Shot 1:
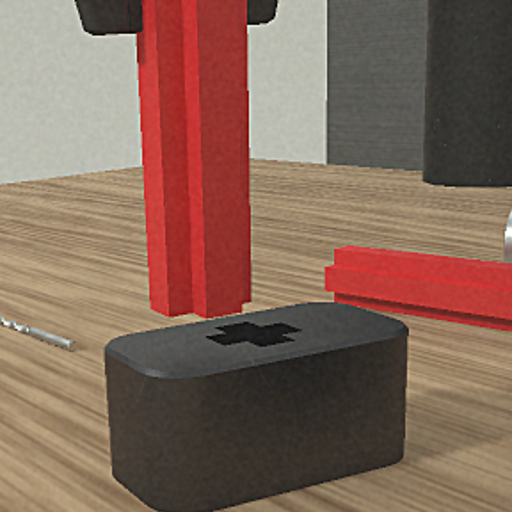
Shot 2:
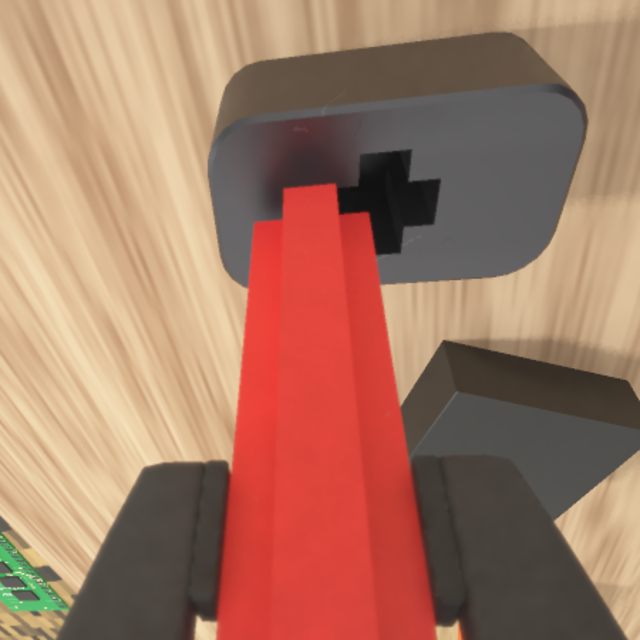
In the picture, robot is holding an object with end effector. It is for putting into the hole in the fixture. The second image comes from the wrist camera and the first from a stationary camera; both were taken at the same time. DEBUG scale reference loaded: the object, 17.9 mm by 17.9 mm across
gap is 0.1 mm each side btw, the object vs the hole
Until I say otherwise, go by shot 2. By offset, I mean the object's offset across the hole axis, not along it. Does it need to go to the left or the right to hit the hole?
right
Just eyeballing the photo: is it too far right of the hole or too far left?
It's too far left.
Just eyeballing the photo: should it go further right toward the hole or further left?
It should go further right.
